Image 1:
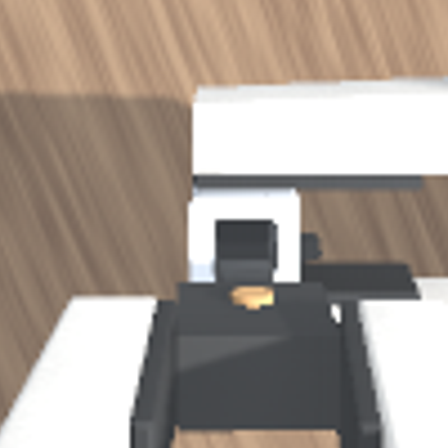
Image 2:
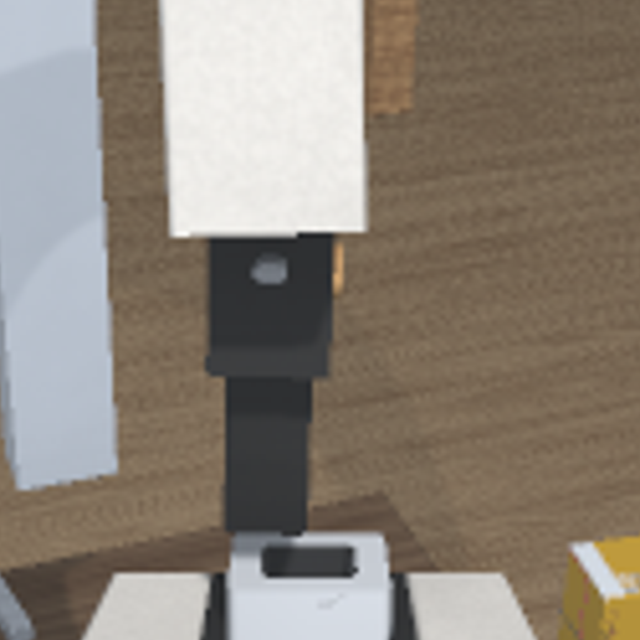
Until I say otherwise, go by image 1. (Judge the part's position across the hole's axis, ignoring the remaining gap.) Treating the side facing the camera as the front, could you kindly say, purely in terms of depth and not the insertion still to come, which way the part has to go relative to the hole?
Toward the front
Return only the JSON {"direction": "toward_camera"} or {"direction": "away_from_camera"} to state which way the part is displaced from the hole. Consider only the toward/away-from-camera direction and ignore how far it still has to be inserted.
{"direction": "away_from_camera"}
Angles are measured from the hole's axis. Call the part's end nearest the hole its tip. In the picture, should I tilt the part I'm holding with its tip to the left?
No
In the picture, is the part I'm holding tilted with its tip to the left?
Yes
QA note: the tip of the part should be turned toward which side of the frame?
Right
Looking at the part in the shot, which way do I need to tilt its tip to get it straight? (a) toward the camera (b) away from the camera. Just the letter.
a
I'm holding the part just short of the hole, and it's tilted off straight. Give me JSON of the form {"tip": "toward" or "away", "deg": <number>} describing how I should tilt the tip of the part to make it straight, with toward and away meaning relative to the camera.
{"tip": "toward", "deg": 2}
